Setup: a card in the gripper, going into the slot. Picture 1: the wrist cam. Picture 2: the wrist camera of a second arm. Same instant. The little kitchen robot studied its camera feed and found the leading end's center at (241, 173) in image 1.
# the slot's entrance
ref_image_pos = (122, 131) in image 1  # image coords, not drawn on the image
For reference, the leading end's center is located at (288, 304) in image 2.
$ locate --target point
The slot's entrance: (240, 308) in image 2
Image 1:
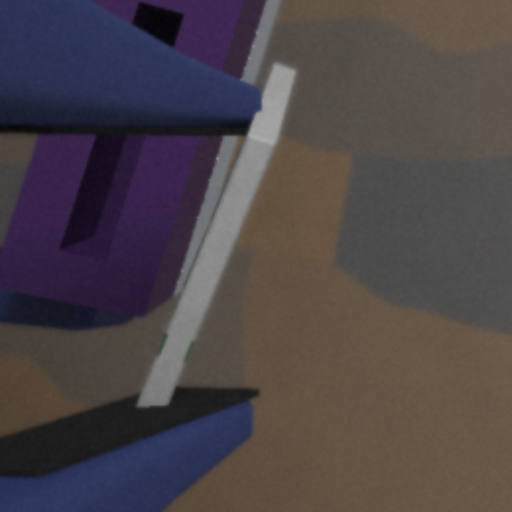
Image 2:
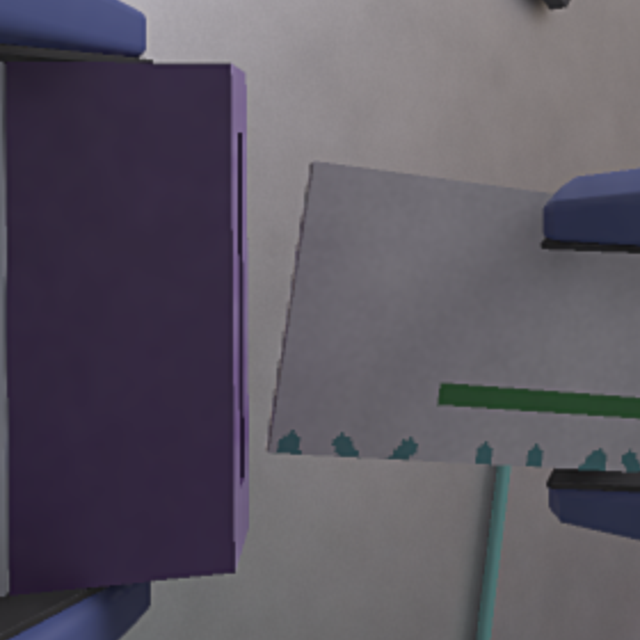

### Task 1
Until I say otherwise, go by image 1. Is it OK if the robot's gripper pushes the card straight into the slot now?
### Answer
Not yet. Tilt the card's tail end 4° to the left and 11° toward the top of the picture, pivoting on its leading end. Roll it 5° anticlockwise, as seen from its tail end. Shift the card 11.1 mm to the left and 4.4 mm toward the top of the picture. Then slide it straight in.
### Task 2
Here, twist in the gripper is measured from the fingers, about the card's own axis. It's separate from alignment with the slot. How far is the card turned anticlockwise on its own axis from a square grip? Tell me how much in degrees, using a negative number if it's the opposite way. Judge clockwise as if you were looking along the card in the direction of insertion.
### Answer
-19
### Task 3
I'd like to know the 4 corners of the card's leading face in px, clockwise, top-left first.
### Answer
(274, 62), (296, 69), (208, 283), (186, 277)
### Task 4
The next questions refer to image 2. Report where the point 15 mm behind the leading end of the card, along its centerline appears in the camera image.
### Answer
(471, 321)
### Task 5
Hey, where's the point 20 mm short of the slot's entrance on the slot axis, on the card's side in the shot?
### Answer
(517, 296)
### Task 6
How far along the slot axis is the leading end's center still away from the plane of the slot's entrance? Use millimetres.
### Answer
2.7 mm
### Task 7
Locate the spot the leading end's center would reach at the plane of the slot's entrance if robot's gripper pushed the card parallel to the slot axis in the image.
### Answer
(252, 306)
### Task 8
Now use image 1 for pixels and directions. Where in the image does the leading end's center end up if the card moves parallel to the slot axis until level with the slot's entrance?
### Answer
(245, 172)
